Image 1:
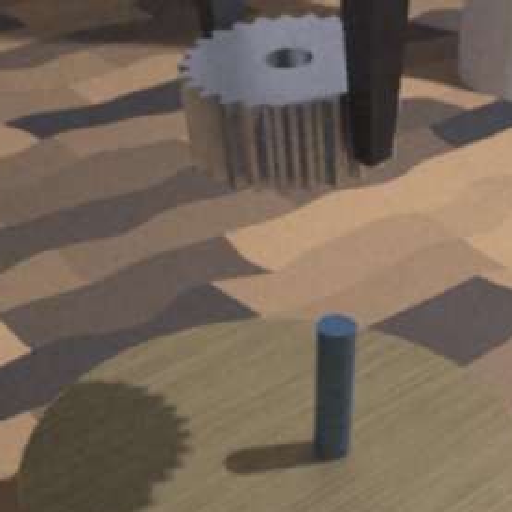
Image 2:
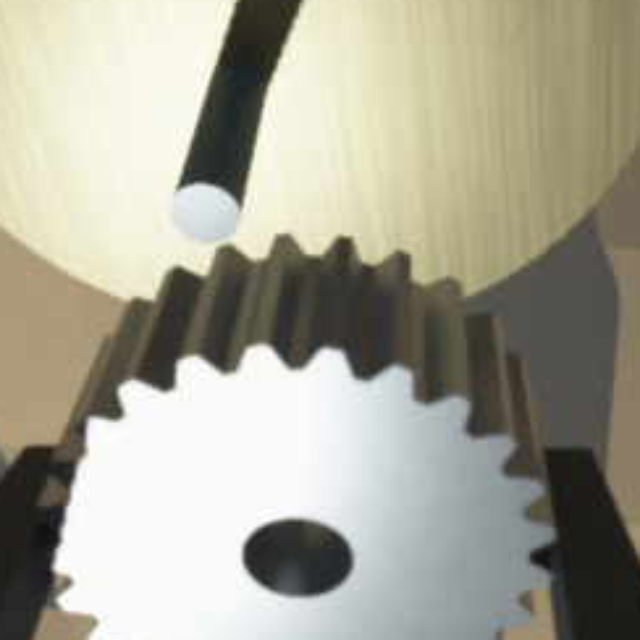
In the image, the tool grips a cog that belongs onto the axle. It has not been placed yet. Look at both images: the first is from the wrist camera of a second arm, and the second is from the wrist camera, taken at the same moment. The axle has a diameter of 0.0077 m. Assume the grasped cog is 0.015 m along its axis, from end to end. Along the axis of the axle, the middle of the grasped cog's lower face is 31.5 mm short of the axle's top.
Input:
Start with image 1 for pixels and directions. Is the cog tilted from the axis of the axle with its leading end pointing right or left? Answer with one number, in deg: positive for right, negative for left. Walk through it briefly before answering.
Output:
Leading end at [295, 140]
10 mm back along its center line: [290, 87]
If it were straight, that would be at [295, 85]
The difference has a component of 4.8 px left
At about 5.81 px/mm, that's 4.8 / 5.81 = 0.8 mm
Its rear end leans asin(0.8 / 10) = 5° that way, so its leading end points right
Final answer: +5
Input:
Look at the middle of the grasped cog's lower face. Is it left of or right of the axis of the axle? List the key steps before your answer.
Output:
Leading end at [295, 140], axle at [336, 325]
Gap along the axis ≈ 31.5 mm
Pushed straight on, it lands at [293, 294]
Its miss has a component of 44.2 px left
Scale that way ≈ 5.21 px/mm
Offset = 44.2 / 5.21 = 8.5 mm
Final answer: left
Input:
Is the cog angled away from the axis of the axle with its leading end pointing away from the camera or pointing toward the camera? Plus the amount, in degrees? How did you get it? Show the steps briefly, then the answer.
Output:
If it were straight, the cog would be seen about 67° from end-on
It's seen about 63° from end-on
Its rear end leans 67 - 63 = 4° toward the camera, so its leading end points away from the camera
Final answer: 4° away
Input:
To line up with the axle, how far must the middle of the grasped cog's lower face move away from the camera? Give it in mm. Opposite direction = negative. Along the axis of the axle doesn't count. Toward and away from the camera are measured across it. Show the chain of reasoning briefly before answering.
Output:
Image 1: leading end at [295, 140], axle at [336, 325]
Image 2: leading end at [313, 426], axle at [204, 215]
Let g be the gap along the axis, d the offset away from image 1's camera, and s the offset to the right in image 1
s ≈ -8.5 mm
In image 1 it looks 32.4 mm out along the axis: 0.84 g + 0.53 d + 0.01 s = 32.4
In image 2 it looks 13.2 mm across the axis (right is positive): 0.94 d - 0.34 s = 13.2
Solving: g = 31.8 mm, d = 11.0 mm
Final answer: -11.0
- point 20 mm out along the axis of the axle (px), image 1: [340, 229]
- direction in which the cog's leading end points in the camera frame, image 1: [0.05, 0.74, 0.68]
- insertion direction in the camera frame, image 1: [-0.04, 0.78, 0.62]
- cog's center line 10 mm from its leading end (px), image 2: [303, 508]
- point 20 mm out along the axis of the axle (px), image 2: [173, 335]
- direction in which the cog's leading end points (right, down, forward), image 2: [0.01, -0.53, 0.85]
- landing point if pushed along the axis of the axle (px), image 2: [333, 216]
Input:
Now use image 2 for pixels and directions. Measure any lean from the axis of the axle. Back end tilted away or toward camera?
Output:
toward
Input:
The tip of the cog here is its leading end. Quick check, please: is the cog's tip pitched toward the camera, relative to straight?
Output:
No
